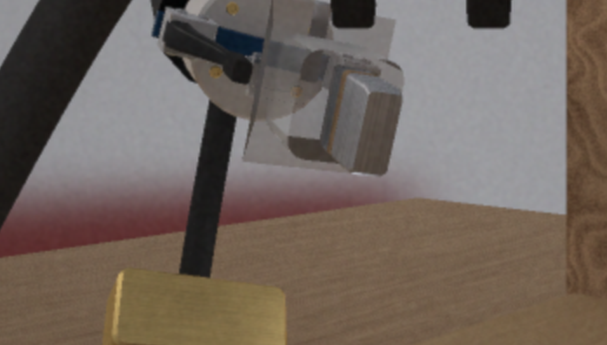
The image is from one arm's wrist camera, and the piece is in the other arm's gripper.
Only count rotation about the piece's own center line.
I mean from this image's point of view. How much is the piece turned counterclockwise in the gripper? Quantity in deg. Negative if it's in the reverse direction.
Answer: +5
